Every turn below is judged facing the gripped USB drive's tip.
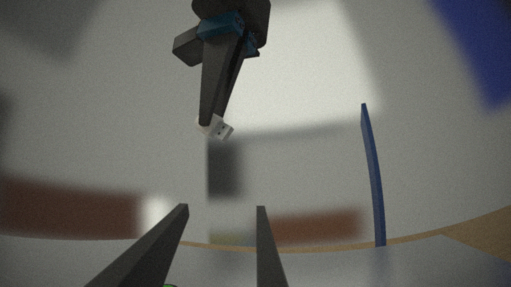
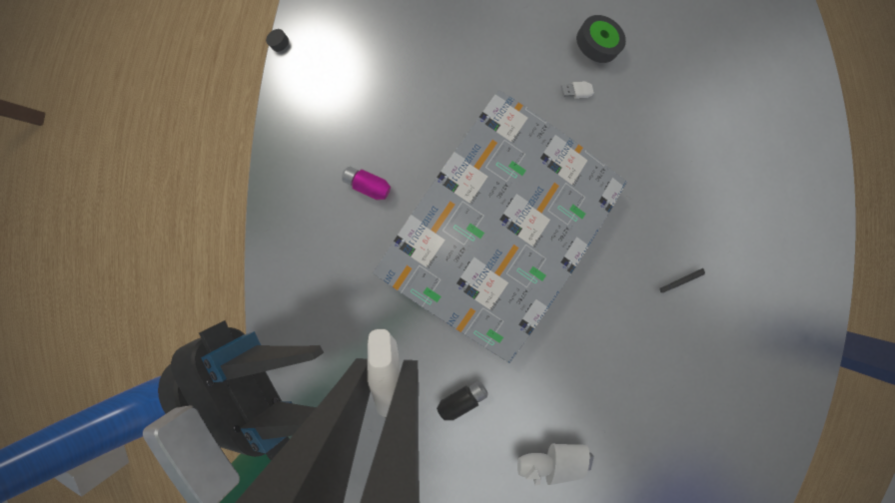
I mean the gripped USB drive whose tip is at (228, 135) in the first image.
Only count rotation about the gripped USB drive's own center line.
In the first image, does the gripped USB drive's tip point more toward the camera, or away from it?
toward
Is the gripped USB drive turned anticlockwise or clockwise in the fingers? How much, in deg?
clockwise, 8.7°
